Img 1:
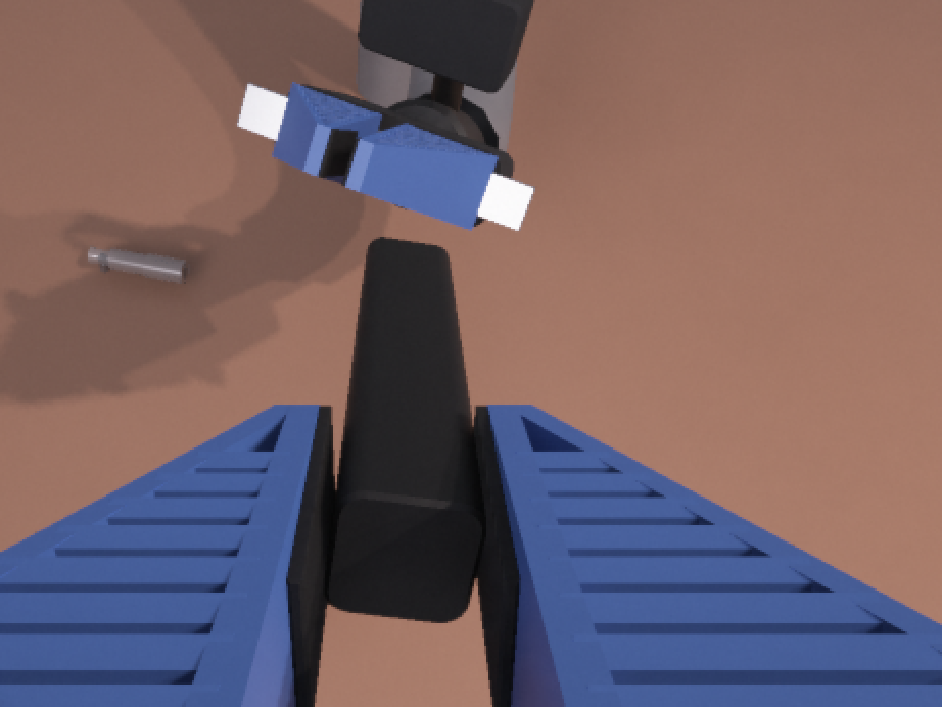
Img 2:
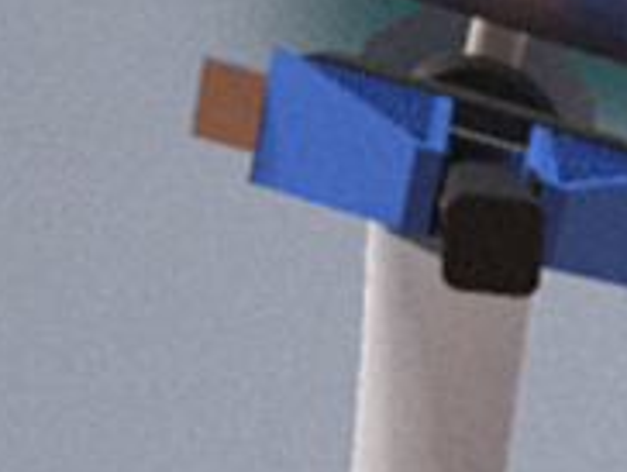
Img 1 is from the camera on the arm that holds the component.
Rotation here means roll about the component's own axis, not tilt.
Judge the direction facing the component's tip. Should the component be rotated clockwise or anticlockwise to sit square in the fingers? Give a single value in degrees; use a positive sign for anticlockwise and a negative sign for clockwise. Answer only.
-9

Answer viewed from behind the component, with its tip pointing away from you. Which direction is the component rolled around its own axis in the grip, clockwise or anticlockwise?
Clockwise
